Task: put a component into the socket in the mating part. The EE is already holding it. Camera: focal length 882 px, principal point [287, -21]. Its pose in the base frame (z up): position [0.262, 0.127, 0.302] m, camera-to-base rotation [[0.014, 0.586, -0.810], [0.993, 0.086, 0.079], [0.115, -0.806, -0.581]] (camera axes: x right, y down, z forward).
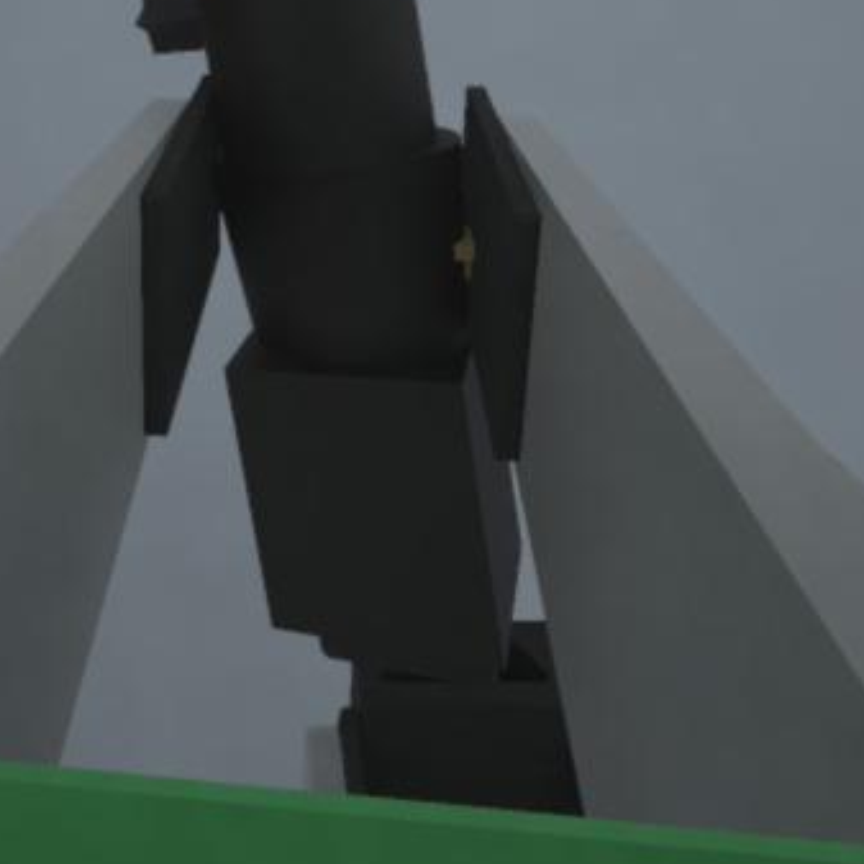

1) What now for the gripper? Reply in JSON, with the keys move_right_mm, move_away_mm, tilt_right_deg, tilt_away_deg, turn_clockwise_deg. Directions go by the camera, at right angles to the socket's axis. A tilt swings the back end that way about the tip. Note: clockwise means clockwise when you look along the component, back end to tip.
{"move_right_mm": 5.4, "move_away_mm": 8.6, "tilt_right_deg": 12, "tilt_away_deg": -3, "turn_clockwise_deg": -21}
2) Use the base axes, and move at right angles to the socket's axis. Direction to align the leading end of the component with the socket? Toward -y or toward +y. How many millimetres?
+y, 7.6 mm
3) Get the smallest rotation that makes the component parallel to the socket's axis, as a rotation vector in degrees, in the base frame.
[-10, 6, -4]
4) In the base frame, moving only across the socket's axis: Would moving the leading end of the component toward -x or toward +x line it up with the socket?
-x
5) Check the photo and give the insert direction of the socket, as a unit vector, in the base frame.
[0.40, 0.08, -0.91]
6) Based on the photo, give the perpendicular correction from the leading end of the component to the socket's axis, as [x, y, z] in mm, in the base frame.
[-6.4, 7.6, -2.1]
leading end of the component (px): [411, 652]
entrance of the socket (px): [461, 658]
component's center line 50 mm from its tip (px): [336, 201]
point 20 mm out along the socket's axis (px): [472, 511]
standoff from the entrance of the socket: 9.1 mm
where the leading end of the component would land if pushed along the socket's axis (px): [406, 721]
